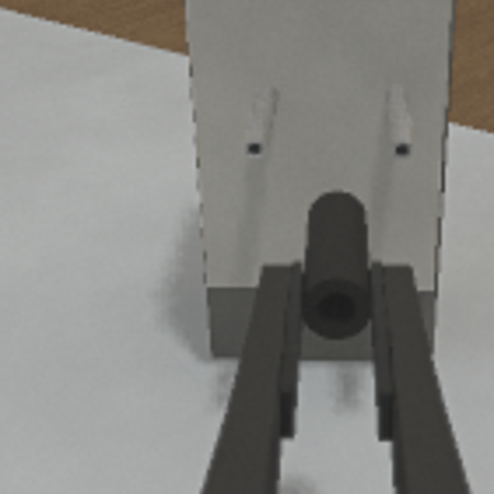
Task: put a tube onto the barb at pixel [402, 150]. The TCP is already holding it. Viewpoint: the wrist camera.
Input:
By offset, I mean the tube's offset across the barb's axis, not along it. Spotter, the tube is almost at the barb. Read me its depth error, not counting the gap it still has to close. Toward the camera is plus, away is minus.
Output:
-2.0 mm
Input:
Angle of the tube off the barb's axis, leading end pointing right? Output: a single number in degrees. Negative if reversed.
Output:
-1
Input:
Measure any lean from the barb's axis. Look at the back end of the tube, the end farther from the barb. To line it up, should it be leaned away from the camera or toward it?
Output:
Away
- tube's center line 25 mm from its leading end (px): (336, 297)
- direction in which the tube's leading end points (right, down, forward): [0.02, -0.41, 0.91]
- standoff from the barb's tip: 20.2 mm
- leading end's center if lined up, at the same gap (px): (408, 203)
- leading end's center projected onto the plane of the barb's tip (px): (339, 162)
